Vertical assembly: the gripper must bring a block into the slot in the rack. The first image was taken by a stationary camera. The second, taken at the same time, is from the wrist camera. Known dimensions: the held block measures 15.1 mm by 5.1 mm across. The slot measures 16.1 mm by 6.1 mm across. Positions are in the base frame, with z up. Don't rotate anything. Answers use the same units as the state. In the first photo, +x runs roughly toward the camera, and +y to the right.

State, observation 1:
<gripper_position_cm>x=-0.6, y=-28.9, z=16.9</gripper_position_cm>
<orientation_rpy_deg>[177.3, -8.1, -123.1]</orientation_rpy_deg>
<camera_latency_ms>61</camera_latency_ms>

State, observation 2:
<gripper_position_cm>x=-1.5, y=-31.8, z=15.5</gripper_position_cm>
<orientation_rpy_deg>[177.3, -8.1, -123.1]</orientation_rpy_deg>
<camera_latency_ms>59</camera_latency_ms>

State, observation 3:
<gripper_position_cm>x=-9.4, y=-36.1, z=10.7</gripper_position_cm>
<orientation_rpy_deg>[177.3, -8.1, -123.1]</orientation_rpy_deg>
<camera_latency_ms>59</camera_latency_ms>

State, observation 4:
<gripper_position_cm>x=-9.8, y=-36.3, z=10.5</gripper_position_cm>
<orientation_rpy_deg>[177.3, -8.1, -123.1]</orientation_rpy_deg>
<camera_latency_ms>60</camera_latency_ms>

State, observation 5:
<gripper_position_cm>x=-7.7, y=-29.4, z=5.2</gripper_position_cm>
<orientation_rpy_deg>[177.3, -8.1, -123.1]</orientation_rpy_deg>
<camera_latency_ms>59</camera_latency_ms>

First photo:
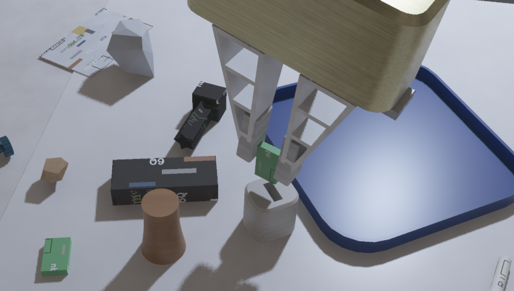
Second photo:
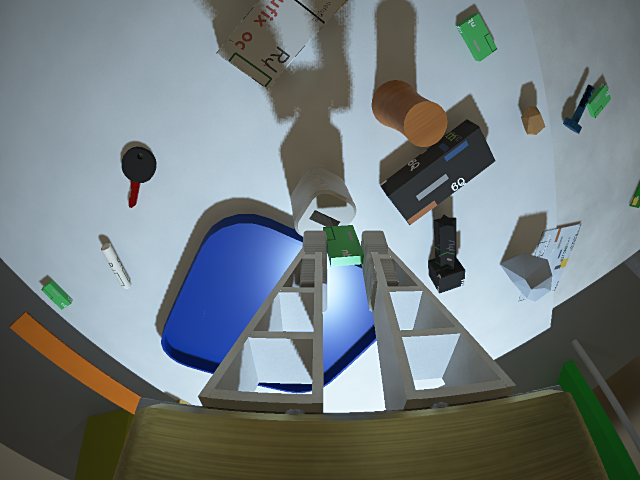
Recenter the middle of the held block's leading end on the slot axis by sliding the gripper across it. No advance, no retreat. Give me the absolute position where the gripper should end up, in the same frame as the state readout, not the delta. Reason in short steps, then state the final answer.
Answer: Now at x=-7.7, y=-29.4, z=5.2
Move by x=0.3, y=0.4, z=0.0
x: -7.7 + 0.3 = -7.4
y: -29.4 + 0.4 = -29.0
z: 5.2 + 0.0 = 5.2
Answer: x=-7.4, y=-29.0, z=5.2

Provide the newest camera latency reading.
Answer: 59 ms

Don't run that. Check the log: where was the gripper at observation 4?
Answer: x=-9.8, y=-36.3, z=10.5
